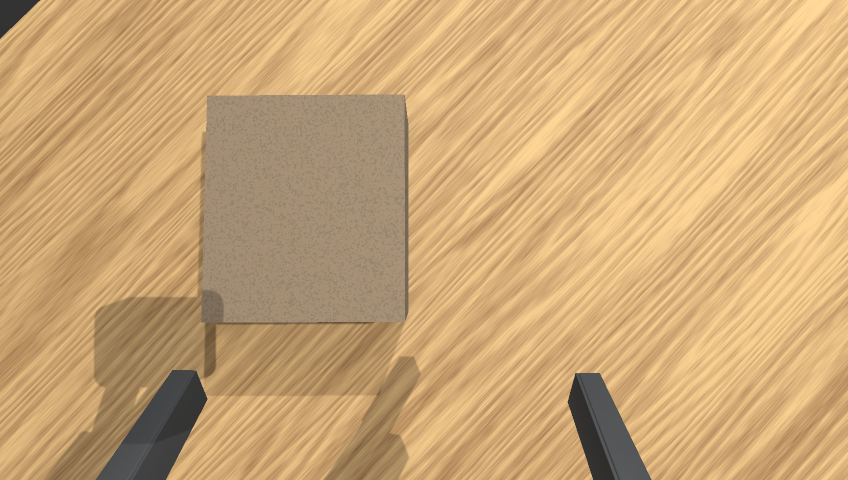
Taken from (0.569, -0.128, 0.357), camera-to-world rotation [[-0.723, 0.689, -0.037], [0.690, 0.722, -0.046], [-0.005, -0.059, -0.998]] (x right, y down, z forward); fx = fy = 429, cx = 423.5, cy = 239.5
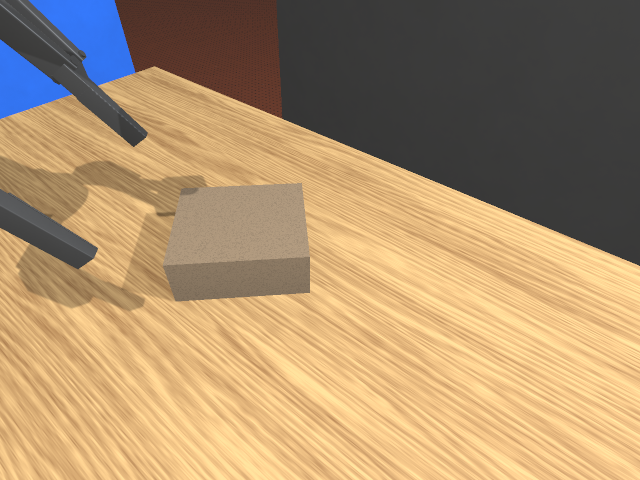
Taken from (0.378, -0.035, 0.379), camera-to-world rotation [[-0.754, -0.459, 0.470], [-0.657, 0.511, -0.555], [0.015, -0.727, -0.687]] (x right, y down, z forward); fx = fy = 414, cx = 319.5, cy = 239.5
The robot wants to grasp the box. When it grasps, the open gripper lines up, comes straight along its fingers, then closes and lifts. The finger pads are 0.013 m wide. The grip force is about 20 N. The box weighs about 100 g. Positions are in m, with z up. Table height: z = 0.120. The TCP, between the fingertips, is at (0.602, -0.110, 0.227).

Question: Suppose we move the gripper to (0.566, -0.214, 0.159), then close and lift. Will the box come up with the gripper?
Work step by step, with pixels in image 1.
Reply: Open fingertips: (186, 128) and (420, 129)
Their height above the table: 0.039 m
Way in: clear.
The fingers overlap it by 0.007 m from their tips.
Width at the pads: 0.092 m
Once gripped, the pads press on it head-on.
Weight: about 100 g
Center of mass: (315, 212)
The pads can hold that.
Answer: Yes.

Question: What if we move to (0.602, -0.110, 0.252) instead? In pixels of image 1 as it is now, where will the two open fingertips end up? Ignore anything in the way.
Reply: (147, 414) and (607, 417)

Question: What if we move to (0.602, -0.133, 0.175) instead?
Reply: (229, 309) and (490, 311)
